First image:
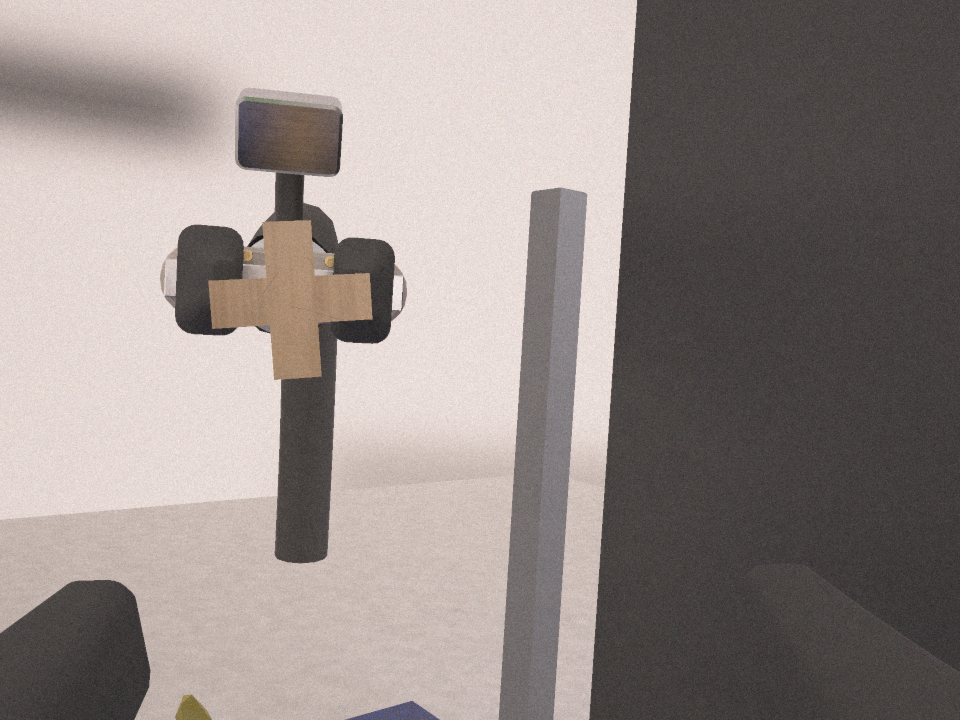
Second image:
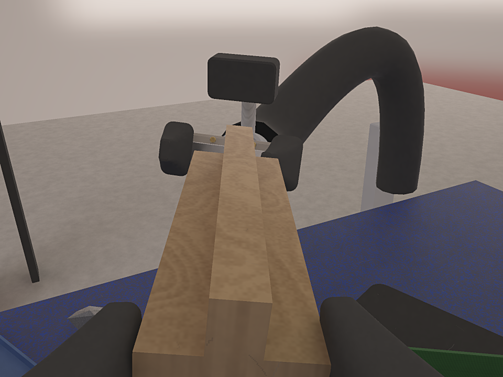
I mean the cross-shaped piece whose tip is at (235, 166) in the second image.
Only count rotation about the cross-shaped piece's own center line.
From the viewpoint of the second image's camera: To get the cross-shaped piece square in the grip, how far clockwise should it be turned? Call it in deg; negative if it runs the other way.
-7
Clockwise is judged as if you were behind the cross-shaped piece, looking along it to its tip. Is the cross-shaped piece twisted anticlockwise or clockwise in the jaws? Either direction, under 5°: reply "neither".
clockwise
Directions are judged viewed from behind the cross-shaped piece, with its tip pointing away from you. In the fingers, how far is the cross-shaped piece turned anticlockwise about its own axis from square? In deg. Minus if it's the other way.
-7
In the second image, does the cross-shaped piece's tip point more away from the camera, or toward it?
away
